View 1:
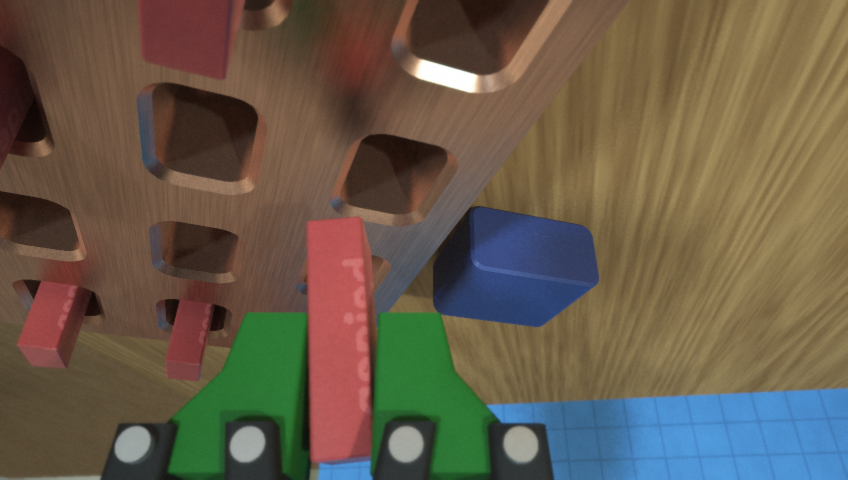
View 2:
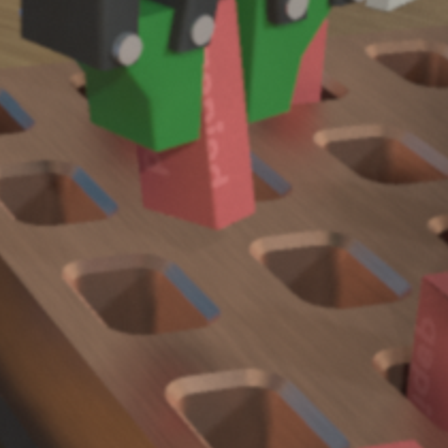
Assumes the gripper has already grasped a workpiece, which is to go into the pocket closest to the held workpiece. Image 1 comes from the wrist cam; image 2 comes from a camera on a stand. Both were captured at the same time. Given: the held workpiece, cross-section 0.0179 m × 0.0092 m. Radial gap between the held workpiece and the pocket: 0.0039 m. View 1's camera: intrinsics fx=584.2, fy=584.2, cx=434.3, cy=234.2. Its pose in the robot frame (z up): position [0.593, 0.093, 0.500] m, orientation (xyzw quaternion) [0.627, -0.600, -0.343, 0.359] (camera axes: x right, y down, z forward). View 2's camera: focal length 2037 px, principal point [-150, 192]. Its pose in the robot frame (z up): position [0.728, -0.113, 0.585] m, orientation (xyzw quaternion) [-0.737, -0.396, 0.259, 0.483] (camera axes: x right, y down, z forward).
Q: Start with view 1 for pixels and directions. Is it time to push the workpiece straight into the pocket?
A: Not yet. Swing the workpiece's rear end 7° left and 7° to the near side, pivoting on its tip. Roll it 20° clockwise, as seen from its rear end. Shift the workpiece 8.5 mm right and 3.2 mm to the far side. Then push it straight in.
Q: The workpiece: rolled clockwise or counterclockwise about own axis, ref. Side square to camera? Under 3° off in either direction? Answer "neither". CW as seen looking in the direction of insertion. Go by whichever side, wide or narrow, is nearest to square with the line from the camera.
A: counterclockwise
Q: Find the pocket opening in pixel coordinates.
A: [391, 185]
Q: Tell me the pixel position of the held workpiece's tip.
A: [341, 238]
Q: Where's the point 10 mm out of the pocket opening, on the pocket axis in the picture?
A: [389, 229]
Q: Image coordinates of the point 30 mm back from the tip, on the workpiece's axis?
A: [348, 412]
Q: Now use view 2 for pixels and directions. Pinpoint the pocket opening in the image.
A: [139, 292]
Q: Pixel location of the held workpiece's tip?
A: [198, 210]
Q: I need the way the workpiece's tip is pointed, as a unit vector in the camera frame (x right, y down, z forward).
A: [0.16, 0.92, 0.35]
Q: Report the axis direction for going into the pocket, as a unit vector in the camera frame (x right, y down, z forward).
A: [0.00, 0.92, 0.40]
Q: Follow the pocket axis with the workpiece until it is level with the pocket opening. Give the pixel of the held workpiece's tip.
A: [192, 289]
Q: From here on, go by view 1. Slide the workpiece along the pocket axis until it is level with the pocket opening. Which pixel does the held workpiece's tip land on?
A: [347, 172]
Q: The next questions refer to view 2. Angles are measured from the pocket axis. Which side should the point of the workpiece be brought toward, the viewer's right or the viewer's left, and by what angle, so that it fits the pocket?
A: The viewer's left, 9°
